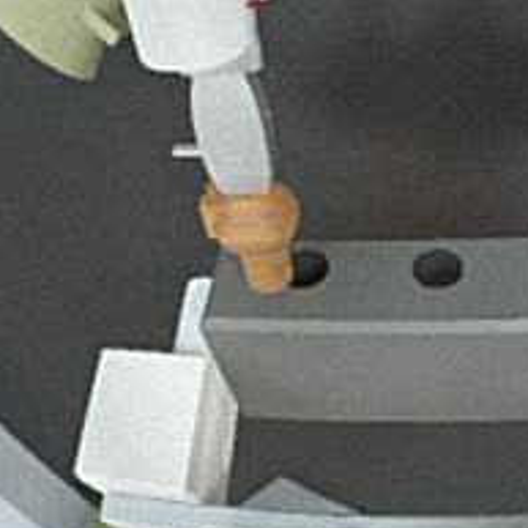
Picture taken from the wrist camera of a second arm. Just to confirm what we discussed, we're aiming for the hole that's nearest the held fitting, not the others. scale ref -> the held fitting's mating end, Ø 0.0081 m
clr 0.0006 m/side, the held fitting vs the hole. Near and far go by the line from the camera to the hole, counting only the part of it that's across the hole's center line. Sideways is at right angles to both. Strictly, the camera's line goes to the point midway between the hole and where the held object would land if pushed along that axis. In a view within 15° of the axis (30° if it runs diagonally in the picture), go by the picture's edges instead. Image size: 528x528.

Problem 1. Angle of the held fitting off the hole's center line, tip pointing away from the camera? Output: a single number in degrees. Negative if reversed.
-5.2
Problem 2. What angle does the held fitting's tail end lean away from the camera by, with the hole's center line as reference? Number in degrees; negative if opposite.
+5.2
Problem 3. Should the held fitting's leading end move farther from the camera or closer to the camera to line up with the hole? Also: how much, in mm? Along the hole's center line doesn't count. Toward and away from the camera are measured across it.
1.1 mm farther
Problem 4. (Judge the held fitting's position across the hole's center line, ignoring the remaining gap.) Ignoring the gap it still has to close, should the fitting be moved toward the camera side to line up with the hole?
No
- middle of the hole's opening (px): (304, 268)
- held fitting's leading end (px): (270, 276)
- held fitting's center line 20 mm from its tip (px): (247, 186)
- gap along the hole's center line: 1.5 mm
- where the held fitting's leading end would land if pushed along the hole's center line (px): (272, 282)
